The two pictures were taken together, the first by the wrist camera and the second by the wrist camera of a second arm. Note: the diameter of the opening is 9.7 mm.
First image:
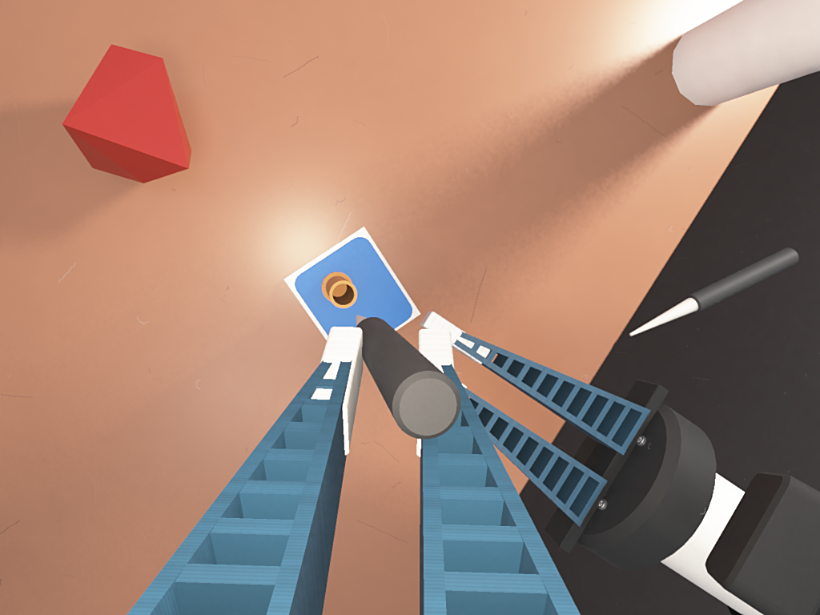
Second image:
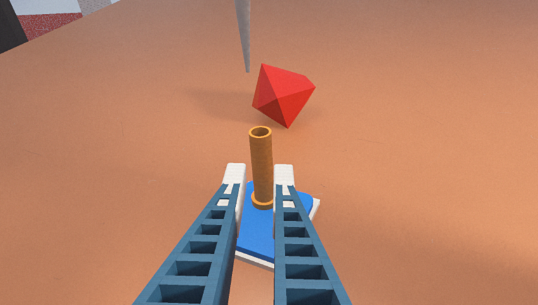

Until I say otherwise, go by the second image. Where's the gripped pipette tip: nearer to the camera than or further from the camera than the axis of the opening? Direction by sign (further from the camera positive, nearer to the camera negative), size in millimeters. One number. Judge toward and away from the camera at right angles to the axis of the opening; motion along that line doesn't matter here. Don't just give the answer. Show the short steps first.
Tip at (248, 72), opening at (260, 131)
Gap along the axis ≈ 35.5 mm
Pushed straight in, it lands at (253, 137)
Its miss has a component of 5.7 px nearer to the camera
Scale that way ≈ 0.99 px/mm
Offset = 5.7 / 0.99 = 5.8 mm
Final answer: -5.8
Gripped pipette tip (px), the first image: (358, 317)
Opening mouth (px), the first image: (343, 294)
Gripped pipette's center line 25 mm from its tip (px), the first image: (365, 326)
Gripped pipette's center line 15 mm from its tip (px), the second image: (245, 38)
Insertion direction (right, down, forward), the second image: [0.04, 0.82, 0.57]
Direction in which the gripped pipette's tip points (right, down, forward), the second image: [0.04, 0.82, 0.57]
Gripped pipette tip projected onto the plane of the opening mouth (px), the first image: (350, 307)
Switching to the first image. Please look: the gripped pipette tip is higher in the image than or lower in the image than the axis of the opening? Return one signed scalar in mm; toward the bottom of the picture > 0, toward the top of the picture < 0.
6.0
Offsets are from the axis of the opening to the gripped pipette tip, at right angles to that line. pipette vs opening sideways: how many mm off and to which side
3.2 mm, right
